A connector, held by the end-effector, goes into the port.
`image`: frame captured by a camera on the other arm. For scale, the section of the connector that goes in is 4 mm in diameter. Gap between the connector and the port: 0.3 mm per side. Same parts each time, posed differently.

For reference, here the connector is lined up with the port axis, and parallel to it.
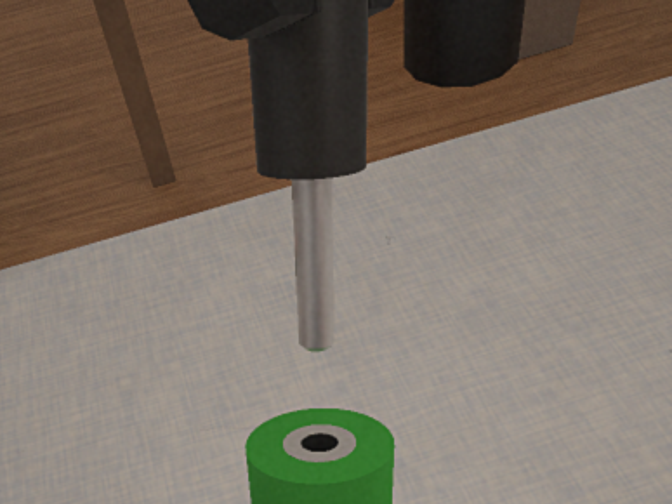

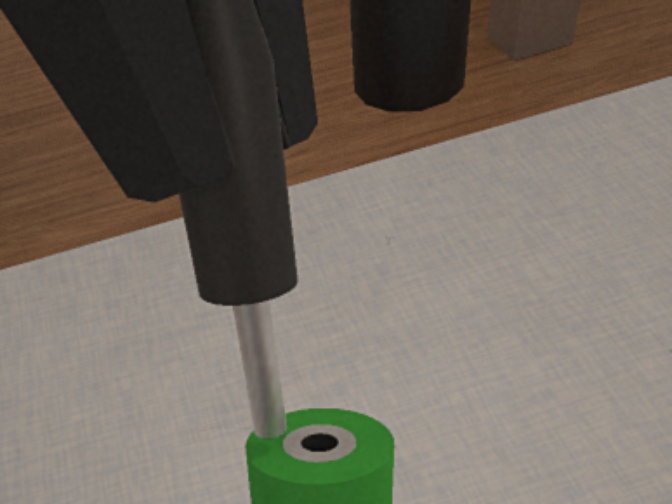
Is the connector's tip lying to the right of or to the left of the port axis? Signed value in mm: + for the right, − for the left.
-5.8
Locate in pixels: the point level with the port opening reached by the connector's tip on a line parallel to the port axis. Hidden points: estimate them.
(272,444)

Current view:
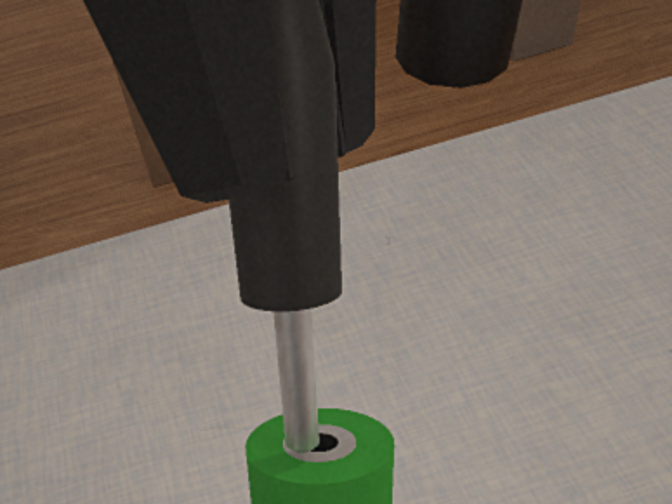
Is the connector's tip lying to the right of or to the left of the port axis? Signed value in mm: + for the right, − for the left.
-2.1
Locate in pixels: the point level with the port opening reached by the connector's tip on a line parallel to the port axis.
(303,455)

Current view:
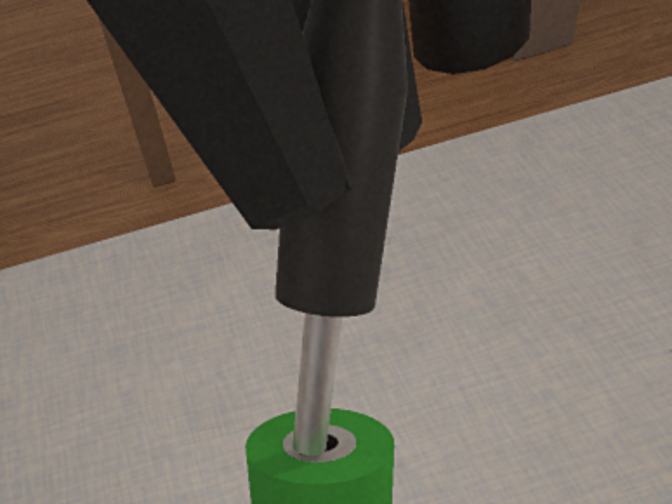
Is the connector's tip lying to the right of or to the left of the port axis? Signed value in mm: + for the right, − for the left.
-1.3
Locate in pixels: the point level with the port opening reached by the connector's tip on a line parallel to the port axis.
(308,454)

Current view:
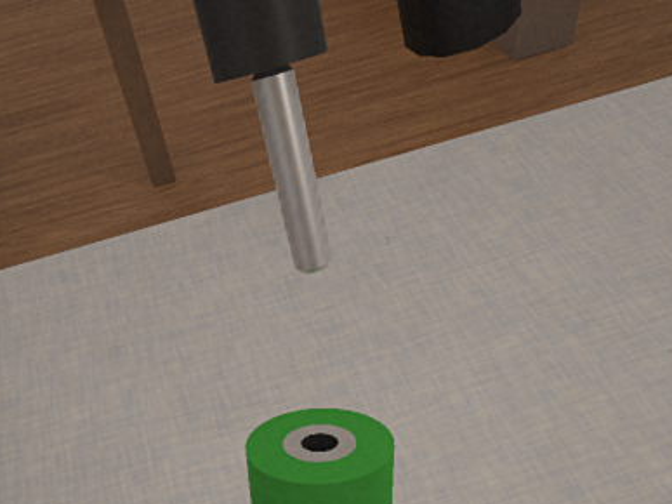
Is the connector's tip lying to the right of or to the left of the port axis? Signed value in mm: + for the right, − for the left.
0.0
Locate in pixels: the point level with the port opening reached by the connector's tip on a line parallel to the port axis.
(319,443)

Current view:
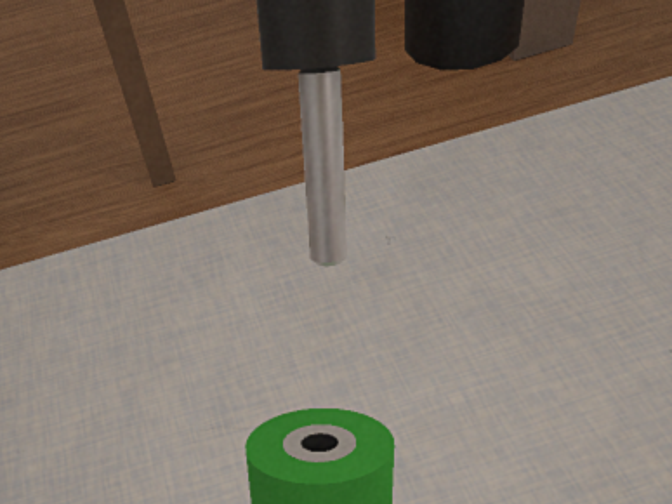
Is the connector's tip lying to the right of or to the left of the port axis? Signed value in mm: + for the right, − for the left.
1.6
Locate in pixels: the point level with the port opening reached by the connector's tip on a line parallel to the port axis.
(331,429)
